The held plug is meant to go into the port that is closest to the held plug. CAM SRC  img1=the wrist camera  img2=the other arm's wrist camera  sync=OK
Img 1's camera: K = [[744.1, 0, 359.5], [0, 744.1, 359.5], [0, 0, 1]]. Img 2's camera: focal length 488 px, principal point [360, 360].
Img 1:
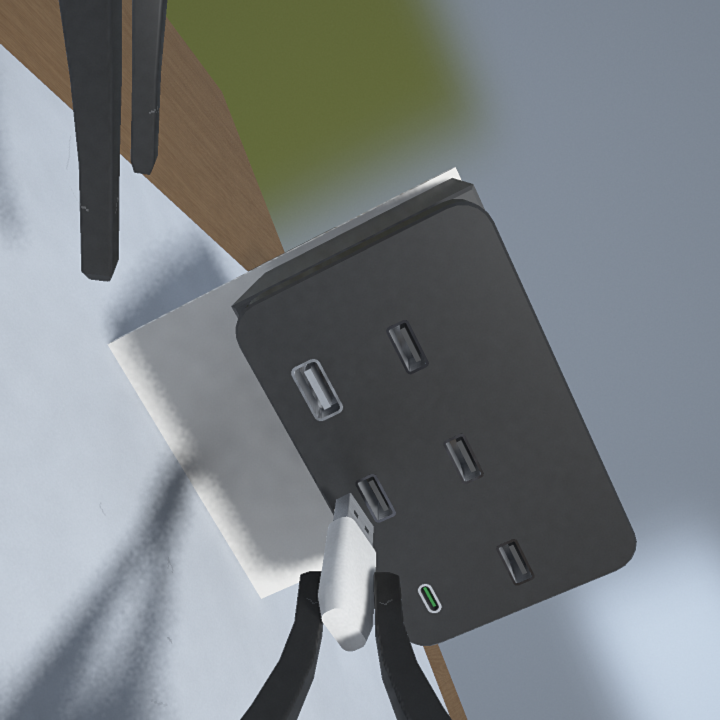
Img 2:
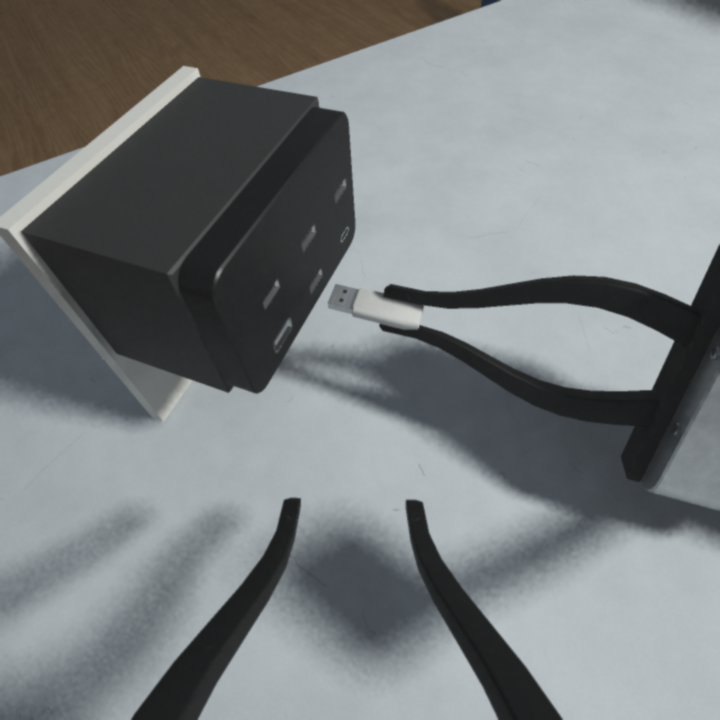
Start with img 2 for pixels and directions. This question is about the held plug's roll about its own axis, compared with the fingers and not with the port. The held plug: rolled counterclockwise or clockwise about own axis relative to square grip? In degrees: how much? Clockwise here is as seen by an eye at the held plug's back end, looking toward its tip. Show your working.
Across its tip, its midline runs from [327, 305] to [335, 286]
Square in the fingers, that would run from [327, 300] to [335, 291]
So it's rolled about 32° counterclockwise
Final answer: 32° counterclockwise

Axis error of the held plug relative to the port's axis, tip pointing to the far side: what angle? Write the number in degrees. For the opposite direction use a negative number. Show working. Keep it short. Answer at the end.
If it were straight, the held plug would be seen about 70° from end-on
It's seen about 77° from end-on
Its back end leans 77 - 70 = 7° to the far side, so its tip points to the near side
Final answer: -7

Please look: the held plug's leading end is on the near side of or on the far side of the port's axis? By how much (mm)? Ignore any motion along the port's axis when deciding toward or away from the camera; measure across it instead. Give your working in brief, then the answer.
Img 2: tip at [331, 296], port at [316, 281]
Img 1: tip at [354, 513], port at [375, 498]
Let g be the gap along the axis, d the offset away from img 2's camera, and s the offset downward in img 2
s ≈ 4.8 mm
In img 2 it looks 8.8 mm out along the axis: 0.93 g + 0.37 d = 8.8
In img 1 it looks 3.9 mm out along the axis: 0.44 g + 0.83 d - 0.36 s = 3.9
Solving: g = 8.6 mm, d = 2.2 mm
Final answer: 2.2 mm to the far side

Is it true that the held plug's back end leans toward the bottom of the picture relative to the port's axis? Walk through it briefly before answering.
Tip at [331, 296]
30 mm back along its center line: [393, 310]
If it were straight, that would be at [391, 312]
The difference has a component of 1.9 px toward the top of the picture
At about 2.19 px/mm, that's 1.9 / 2.19 = 0.9 mm
Its back end leans asin(0.9 / 30) = 2° that way, so its tip points toward the bottom of the picture
Final answer: No

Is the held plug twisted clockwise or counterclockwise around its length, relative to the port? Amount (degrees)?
3° counterclockwise

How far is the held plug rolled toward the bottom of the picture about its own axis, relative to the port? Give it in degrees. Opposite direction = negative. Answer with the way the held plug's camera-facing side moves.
+3
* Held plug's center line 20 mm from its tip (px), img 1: [350, 560]
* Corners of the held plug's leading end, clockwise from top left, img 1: [335, 499], [350, 492], [374, 526], [359, 533]
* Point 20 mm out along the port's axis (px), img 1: [374, 534]
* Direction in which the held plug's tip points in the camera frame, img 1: [0.05, -0.37, 0.93]
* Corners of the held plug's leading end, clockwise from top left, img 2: [335, 283], [336, 289], [328, 308], [327, 302]
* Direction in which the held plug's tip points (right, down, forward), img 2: [-0.96, -0.25, 0.15]
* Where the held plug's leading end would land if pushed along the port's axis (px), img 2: [315, 291]
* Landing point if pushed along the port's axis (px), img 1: [356, 498]
